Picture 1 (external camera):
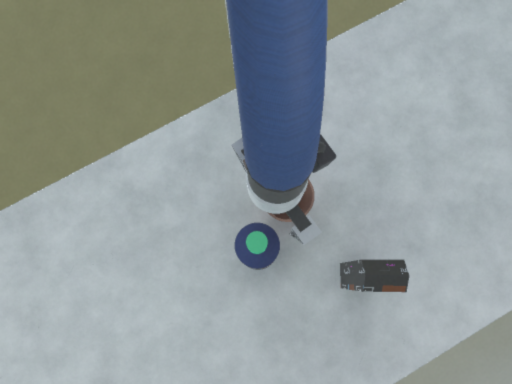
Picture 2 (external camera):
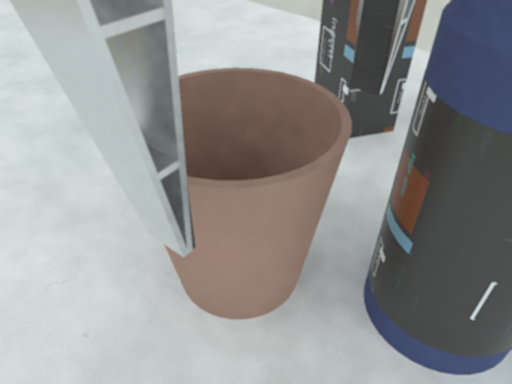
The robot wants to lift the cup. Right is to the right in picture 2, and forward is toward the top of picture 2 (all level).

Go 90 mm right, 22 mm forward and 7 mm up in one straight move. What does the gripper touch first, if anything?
The bottle
